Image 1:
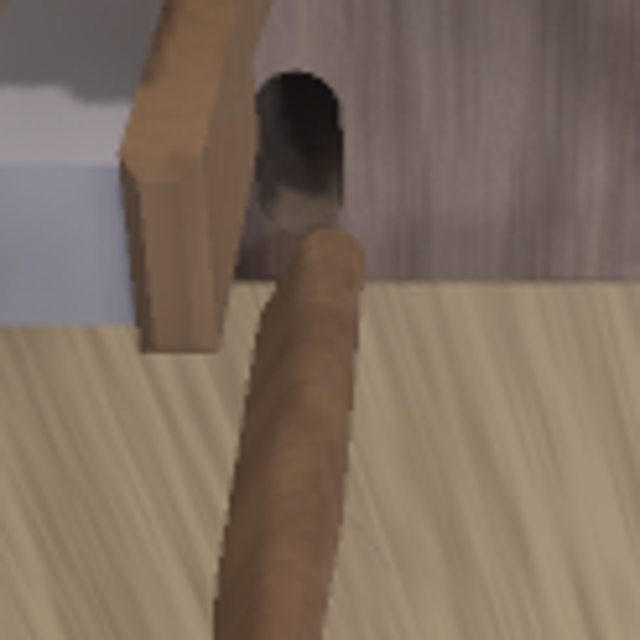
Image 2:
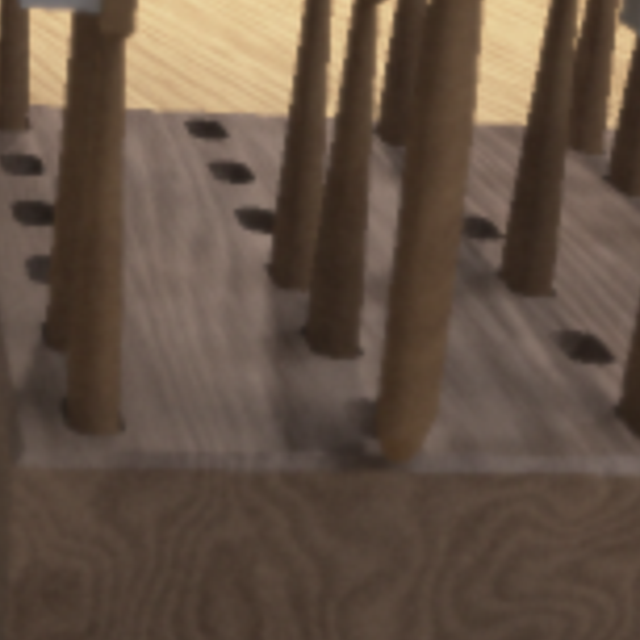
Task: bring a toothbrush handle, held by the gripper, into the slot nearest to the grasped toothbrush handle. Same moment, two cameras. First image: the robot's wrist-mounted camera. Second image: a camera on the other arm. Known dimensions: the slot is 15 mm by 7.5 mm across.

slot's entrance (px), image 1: (298, 154)
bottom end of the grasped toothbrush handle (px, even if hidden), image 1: (313, 270)
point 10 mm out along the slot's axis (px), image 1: (290, 209)
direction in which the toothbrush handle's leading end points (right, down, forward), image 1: [0.00, -0.59, 0.81]
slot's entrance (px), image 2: (377, 419)
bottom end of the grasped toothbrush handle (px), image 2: (402, 450)
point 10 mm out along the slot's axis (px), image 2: (385, 345)
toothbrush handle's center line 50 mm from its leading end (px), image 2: (451, 43)
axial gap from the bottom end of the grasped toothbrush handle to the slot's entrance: 0.2 mm
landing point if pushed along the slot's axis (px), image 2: (402, 451)
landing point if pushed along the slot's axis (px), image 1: (314, 270)
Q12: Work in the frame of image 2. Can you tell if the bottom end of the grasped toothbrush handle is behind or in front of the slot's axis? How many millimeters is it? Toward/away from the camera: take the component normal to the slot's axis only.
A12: in front, 10.5 mm
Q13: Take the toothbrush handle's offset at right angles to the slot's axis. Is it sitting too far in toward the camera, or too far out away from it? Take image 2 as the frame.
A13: Too far in toward the camera
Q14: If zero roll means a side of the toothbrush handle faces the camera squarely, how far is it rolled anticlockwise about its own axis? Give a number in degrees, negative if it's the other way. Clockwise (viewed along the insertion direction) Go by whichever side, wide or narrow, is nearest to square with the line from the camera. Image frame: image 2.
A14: -13
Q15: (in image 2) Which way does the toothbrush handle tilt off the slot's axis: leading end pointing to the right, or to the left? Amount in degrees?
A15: 0°
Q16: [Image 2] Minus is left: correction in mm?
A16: -3.7 mm
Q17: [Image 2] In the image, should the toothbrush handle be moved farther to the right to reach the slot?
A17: No
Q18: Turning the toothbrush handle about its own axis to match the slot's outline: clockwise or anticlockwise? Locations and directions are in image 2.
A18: anticlockwise
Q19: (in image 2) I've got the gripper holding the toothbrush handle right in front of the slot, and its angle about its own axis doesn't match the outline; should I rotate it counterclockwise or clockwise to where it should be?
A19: Rotate it 29° counterclockwise.
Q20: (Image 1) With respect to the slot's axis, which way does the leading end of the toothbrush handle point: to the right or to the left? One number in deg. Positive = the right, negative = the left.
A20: 0
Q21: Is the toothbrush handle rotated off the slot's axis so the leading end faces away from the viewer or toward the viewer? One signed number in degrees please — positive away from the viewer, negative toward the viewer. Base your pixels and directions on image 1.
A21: 0
